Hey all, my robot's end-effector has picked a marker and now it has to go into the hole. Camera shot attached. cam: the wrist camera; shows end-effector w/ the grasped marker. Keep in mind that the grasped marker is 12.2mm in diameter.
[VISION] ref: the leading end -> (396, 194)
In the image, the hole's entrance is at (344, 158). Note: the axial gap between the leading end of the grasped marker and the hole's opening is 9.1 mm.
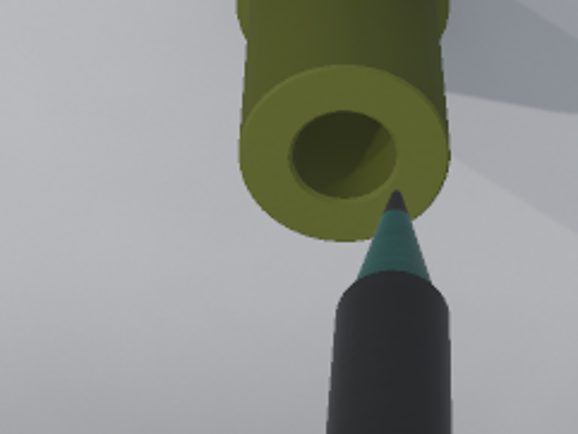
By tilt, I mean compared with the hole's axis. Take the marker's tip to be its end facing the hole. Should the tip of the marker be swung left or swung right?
It should be swung left.
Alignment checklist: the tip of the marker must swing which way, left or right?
left
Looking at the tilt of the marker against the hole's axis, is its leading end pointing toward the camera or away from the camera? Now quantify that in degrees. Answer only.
Away, 6 deg
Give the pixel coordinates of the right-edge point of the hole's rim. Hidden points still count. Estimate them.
(396, 156)
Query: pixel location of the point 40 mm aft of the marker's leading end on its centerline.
(390, 386)
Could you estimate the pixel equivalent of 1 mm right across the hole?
8.1
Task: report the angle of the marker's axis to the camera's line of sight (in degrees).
29 deg
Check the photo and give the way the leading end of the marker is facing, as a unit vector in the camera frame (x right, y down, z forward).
[0.00, -0.51, 0.86]
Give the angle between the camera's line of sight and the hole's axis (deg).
33 deg
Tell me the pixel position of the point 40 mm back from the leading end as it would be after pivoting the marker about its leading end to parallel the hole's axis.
(407, 418)
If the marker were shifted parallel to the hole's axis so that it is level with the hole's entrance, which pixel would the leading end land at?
(394, 152)
